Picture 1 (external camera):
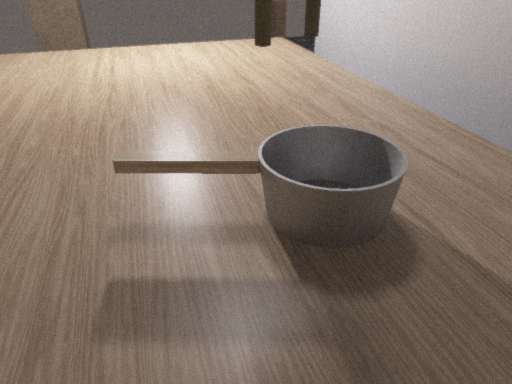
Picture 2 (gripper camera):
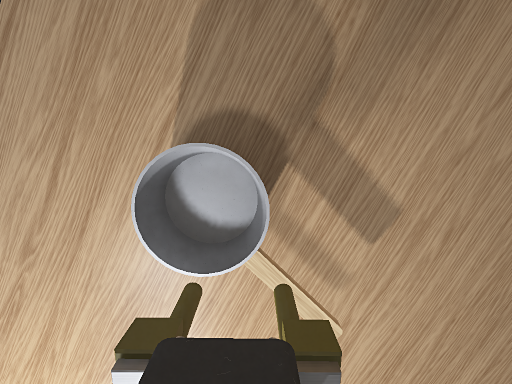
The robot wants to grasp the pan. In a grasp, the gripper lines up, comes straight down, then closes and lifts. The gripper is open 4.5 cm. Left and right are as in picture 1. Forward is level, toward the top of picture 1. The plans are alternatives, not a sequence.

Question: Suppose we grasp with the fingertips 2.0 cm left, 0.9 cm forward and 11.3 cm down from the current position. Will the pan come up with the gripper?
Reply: No

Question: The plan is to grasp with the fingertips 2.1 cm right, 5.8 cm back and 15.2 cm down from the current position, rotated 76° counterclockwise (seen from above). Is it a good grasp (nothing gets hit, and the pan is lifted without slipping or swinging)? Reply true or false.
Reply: false

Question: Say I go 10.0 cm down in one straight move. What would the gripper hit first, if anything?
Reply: Nothing

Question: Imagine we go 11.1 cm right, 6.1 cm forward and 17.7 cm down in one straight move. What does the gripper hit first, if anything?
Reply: The pan
